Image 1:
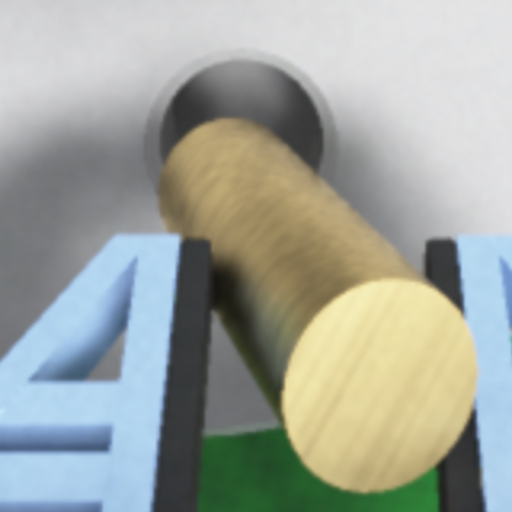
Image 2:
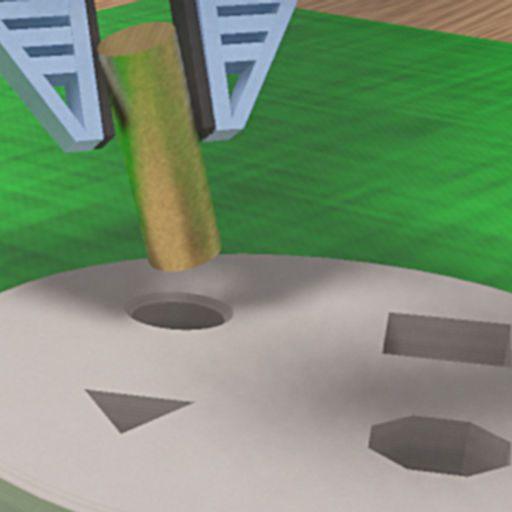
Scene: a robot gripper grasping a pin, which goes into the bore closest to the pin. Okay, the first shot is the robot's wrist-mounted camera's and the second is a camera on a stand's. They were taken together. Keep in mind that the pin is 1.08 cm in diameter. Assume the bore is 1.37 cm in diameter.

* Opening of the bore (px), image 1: (240, 145)
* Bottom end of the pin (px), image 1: (227, 189)
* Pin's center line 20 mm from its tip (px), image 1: (306, 288)
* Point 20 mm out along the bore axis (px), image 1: (223, 236)
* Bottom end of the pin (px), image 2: (184, 253)
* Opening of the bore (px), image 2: (178, 310)
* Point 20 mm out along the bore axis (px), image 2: (189, 179)
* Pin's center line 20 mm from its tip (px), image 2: (156, 128)
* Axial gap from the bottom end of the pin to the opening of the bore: 8.7 mm
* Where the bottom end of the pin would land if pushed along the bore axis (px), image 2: (180, 309)
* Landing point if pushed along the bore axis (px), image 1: (234, 153)
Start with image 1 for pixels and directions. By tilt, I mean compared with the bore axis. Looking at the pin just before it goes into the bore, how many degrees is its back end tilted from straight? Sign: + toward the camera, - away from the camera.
+5°
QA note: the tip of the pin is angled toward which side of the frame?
Left
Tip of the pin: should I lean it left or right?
Right.
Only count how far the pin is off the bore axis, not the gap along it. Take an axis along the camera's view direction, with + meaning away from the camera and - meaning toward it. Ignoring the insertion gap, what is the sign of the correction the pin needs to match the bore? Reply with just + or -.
-
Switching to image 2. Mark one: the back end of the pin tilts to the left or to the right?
left
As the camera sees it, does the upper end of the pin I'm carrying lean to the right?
No
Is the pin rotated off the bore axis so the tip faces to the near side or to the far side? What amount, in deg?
9 deg to the far side
